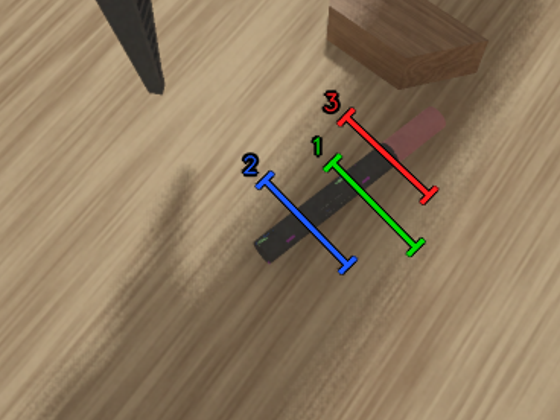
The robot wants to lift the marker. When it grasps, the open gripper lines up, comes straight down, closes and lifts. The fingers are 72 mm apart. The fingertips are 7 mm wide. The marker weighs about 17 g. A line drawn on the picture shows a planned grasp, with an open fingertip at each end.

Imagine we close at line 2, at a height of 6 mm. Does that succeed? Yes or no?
Yes
